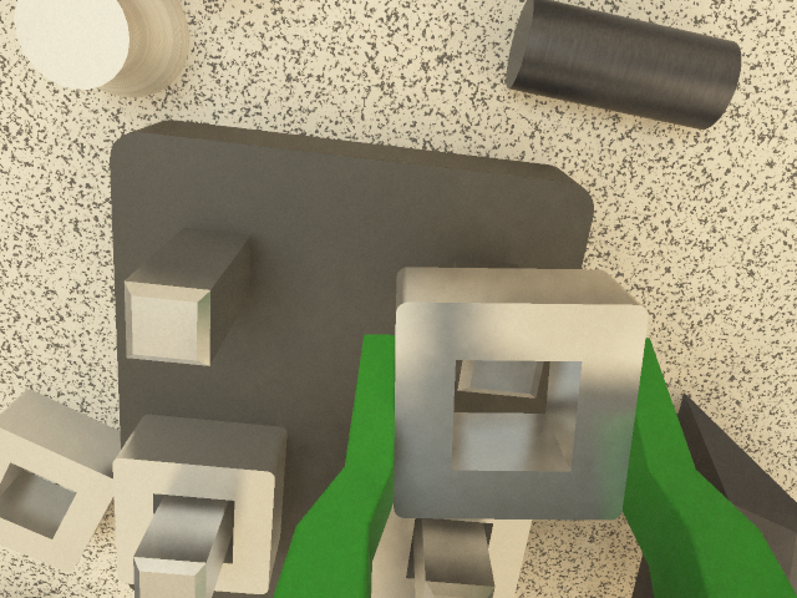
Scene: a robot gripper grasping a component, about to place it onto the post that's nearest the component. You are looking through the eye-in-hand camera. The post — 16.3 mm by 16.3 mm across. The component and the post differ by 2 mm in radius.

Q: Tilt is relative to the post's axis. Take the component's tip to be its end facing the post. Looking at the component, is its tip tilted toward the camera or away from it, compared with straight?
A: away
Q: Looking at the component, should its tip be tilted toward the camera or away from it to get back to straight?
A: toward
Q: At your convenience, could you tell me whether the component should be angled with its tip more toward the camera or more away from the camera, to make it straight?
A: Toward
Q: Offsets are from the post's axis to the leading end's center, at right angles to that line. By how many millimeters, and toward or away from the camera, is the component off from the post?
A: 0.7 mm toward the camera.
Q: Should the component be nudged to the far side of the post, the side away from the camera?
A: Yes
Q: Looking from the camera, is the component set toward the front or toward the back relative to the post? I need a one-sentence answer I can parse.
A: It is set toward the front.
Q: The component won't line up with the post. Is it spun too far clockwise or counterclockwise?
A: It's spun 6.0° too far counterclockwise.
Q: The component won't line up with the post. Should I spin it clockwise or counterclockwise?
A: Spin it 6.0° clockwise.
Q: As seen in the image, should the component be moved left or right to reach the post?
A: Right
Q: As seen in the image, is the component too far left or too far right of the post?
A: Too far left
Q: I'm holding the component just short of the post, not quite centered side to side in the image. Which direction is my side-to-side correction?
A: Rightward.
